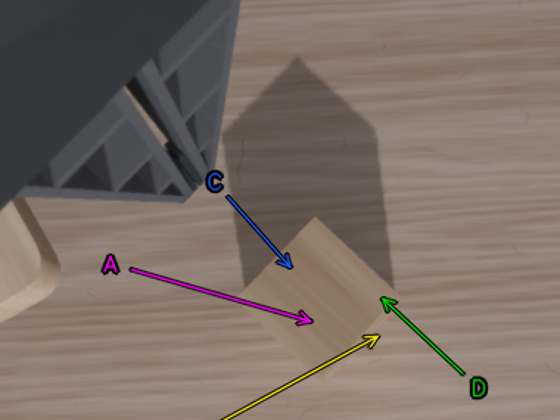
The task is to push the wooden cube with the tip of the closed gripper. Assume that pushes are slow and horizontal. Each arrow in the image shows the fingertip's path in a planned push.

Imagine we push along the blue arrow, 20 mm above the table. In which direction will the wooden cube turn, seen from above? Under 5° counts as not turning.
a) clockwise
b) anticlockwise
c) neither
c
